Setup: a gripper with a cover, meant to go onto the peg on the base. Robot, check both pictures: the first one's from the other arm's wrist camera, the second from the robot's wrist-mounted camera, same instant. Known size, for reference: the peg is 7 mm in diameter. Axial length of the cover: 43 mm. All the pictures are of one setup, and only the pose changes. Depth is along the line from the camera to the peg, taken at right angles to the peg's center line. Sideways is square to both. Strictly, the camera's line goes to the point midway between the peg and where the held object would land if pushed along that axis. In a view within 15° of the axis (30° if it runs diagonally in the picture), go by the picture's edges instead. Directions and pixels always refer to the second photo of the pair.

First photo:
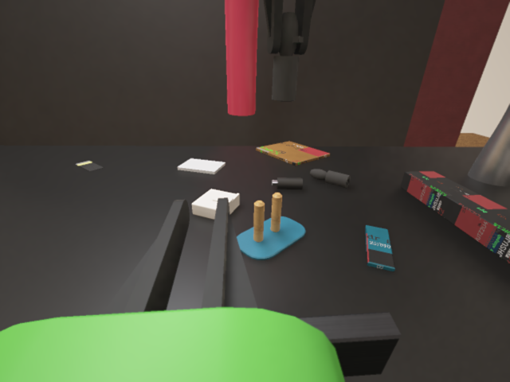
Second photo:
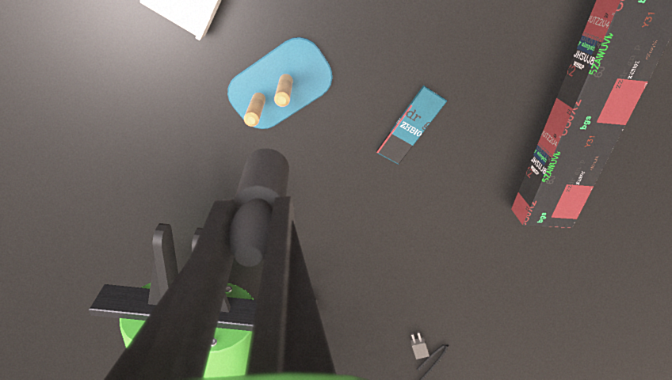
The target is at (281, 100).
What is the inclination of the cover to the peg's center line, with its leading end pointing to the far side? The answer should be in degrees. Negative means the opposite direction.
0

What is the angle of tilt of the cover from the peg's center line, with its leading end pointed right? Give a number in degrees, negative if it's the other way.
0

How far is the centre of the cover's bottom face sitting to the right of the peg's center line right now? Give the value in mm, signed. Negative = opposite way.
0

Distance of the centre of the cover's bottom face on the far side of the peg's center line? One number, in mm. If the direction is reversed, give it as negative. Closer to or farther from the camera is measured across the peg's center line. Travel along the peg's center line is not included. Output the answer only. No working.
0
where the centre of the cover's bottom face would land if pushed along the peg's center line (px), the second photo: (281, 100)

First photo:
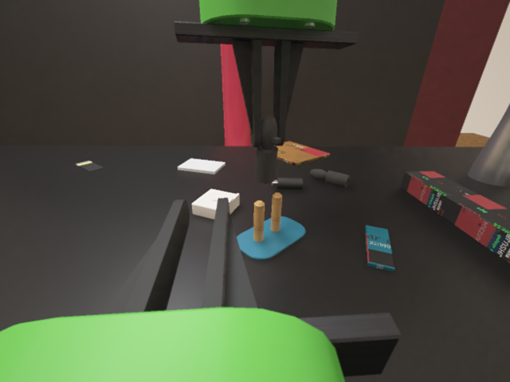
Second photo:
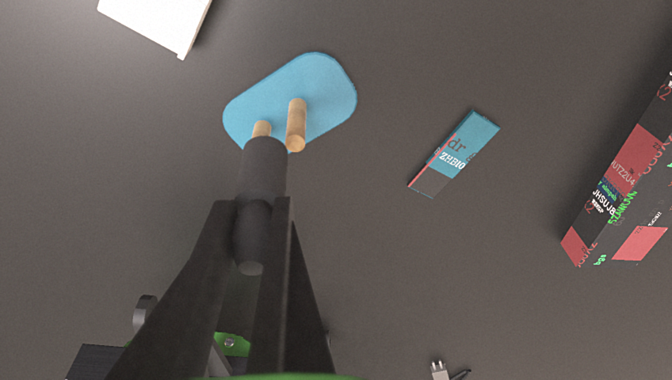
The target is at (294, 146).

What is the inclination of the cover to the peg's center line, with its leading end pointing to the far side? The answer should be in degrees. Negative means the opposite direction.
-7

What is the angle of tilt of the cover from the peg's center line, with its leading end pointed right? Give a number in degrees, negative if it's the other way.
-1

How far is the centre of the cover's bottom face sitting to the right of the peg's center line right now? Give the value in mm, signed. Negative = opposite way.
-9

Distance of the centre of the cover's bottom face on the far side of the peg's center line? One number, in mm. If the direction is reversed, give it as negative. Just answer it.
-3
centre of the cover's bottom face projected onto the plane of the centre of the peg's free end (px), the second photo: (268, 135)

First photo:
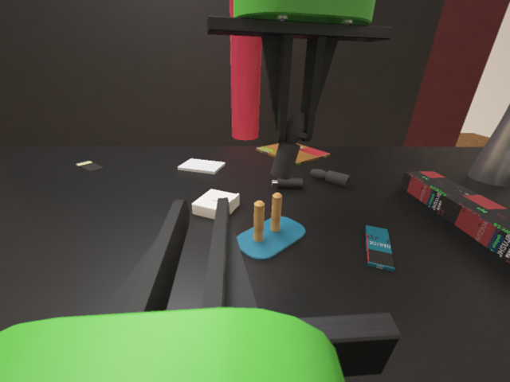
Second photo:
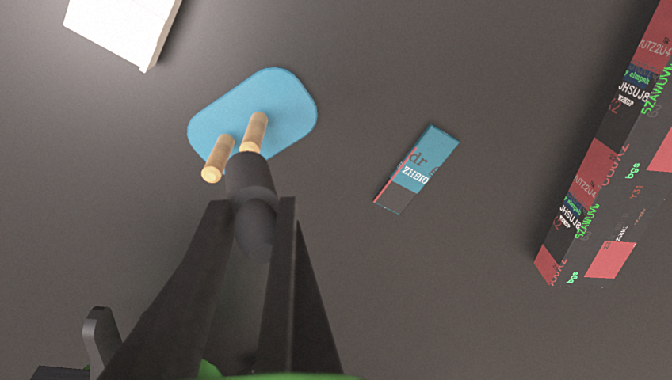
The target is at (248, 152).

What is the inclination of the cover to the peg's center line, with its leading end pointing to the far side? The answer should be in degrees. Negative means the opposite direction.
6

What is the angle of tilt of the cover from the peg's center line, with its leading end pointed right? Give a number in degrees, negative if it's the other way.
-12

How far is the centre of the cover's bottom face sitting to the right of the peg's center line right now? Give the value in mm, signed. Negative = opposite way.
1

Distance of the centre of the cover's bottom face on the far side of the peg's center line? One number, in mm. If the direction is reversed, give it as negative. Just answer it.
-1
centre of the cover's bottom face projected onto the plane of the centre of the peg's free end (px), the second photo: (252, 151)

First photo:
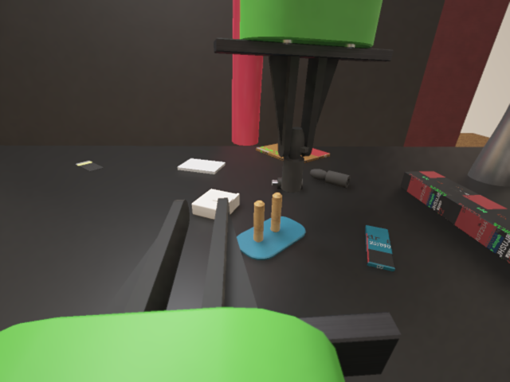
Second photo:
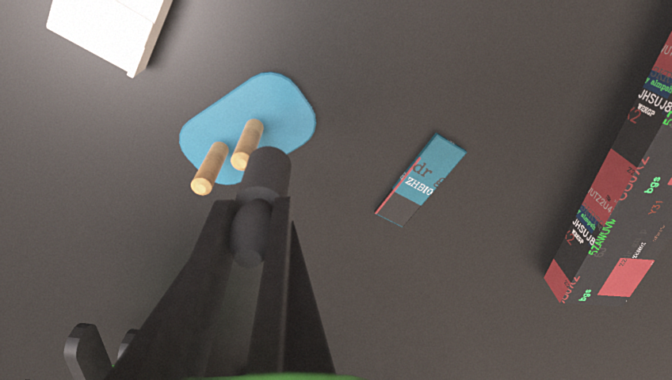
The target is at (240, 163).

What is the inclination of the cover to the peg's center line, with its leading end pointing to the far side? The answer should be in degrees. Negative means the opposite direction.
-2

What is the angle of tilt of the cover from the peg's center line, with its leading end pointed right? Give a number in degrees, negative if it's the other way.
-1

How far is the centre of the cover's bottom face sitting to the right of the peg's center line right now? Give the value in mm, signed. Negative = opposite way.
9

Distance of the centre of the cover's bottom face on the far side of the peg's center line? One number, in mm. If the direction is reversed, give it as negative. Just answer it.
-5
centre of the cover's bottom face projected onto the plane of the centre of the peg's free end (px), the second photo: (270, 160)

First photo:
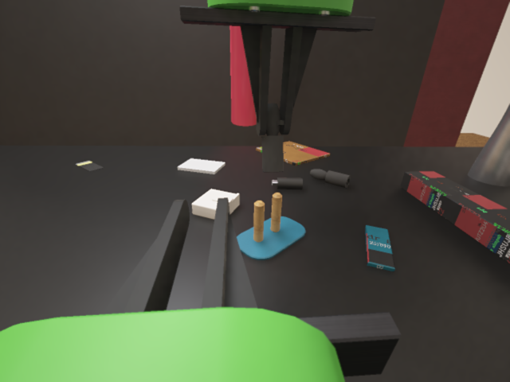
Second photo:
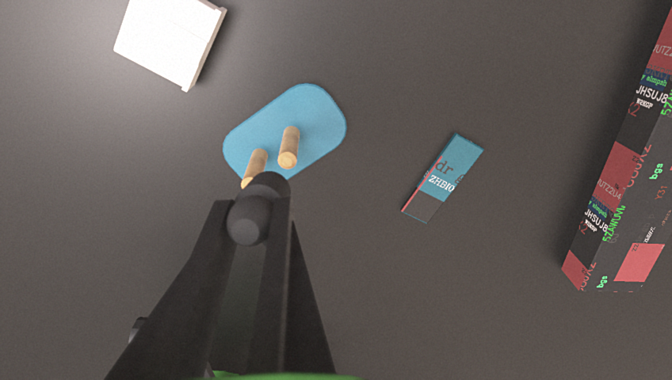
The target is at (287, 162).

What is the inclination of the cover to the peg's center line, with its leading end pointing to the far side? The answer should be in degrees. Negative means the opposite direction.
16

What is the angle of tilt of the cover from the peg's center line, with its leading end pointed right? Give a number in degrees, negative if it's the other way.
4

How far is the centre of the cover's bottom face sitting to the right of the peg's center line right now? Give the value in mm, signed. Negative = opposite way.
-4

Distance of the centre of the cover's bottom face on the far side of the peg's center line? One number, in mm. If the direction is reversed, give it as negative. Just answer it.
3
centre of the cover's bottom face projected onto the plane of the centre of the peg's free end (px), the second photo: (274, 168)

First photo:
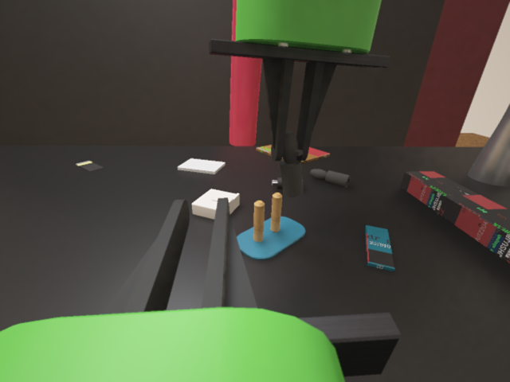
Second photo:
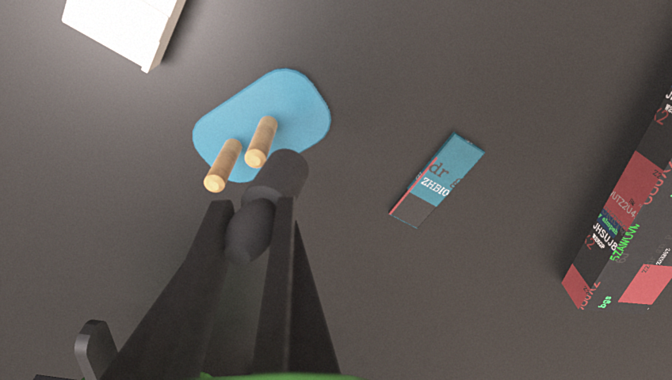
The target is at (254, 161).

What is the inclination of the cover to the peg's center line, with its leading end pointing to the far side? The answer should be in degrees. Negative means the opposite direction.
-3

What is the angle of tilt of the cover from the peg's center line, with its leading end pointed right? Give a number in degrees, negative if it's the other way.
9

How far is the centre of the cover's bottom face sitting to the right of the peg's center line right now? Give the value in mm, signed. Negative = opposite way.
11
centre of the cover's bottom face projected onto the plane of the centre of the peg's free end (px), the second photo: (288, 165)
